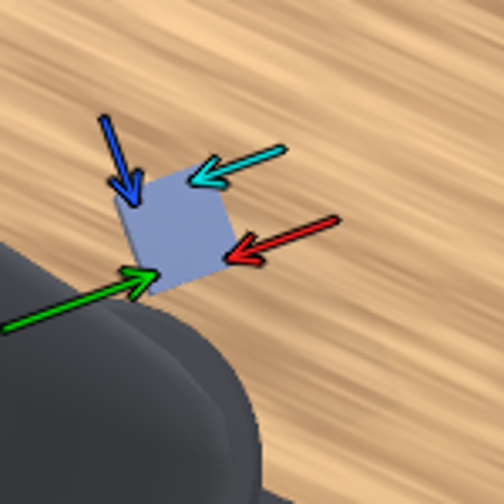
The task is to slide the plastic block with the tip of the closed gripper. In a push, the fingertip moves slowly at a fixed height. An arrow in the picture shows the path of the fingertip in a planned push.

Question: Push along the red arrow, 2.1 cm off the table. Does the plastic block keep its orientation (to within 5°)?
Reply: No.
